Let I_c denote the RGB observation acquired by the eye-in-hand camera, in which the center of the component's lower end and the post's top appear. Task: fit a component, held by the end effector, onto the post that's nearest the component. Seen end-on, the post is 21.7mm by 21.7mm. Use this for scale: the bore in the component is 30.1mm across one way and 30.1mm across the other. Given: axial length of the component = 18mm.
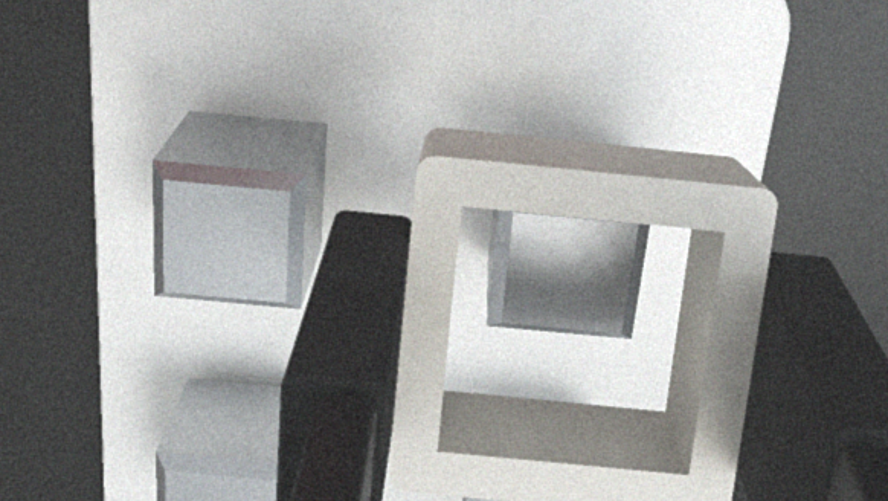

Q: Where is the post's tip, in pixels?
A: (568, 274)
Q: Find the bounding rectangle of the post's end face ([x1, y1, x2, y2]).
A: [500, 212, 638, 333]
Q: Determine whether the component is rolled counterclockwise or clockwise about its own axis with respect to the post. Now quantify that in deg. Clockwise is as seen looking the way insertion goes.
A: 0°
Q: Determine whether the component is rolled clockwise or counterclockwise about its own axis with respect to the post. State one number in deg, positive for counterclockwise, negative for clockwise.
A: 0
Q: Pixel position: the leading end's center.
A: (566, 294)
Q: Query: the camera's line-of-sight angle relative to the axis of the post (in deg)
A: 28
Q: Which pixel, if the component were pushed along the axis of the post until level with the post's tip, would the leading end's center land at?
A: (561, 249)
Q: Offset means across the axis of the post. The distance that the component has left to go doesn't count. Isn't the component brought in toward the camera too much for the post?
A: Yes
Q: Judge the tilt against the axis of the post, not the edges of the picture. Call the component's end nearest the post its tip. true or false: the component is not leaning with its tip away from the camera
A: false
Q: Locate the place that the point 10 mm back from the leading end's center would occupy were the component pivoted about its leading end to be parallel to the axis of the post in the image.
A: (571, 333)
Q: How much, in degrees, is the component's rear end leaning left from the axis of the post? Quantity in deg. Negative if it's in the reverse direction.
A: -2
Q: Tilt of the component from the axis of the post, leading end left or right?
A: left
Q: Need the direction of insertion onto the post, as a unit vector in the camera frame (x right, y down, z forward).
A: [0.02, -0.36, 0.93]
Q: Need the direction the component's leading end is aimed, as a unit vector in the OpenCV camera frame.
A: [0.00, -0.20, 0.98]
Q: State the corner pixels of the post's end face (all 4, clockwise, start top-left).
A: (513, 212), (638, 224), (621, 333), (500, 322)
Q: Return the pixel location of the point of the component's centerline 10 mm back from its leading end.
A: (572, 320)
